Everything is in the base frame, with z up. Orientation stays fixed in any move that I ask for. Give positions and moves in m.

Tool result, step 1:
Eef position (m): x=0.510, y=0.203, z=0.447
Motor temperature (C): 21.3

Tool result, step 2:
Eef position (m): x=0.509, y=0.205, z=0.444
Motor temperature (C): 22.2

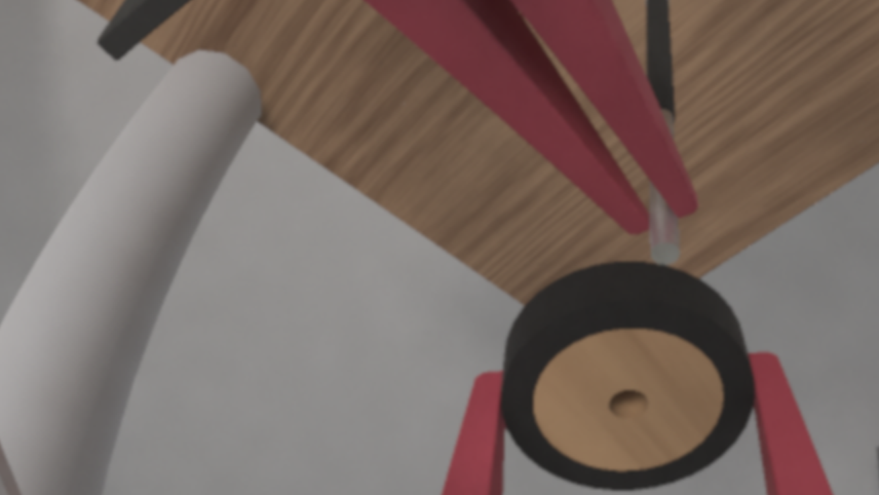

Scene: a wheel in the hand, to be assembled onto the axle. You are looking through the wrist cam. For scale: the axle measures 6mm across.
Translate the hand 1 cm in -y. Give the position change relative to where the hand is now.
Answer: x=0.000, y=-0.010, z=0.000

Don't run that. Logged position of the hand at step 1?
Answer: x=0.510, y=0.203, z=0.447

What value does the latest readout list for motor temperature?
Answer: 22.2 C
